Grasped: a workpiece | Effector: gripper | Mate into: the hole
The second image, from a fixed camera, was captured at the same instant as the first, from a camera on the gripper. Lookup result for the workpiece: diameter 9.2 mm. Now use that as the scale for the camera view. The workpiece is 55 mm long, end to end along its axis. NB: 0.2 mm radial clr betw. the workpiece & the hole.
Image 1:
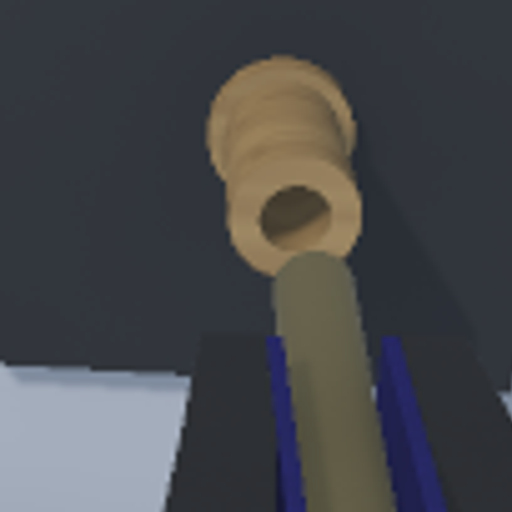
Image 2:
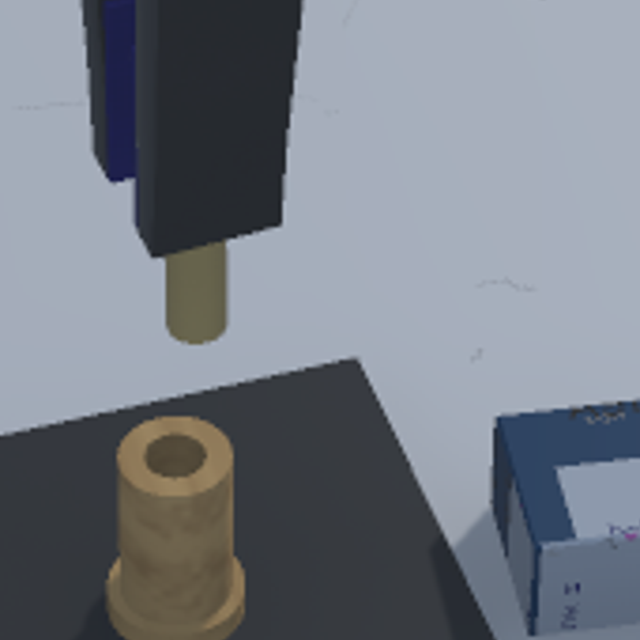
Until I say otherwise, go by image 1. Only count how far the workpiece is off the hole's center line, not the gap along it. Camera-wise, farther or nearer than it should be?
Nearer
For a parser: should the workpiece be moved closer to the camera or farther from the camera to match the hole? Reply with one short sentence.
It should be moved farther from the camera.
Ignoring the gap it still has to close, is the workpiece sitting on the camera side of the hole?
Yes
